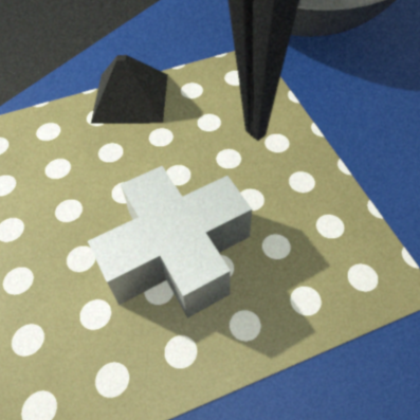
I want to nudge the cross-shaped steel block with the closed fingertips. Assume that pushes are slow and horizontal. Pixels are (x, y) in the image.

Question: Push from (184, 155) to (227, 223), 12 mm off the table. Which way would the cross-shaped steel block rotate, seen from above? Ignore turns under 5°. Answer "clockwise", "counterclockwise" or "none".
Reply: clockwise
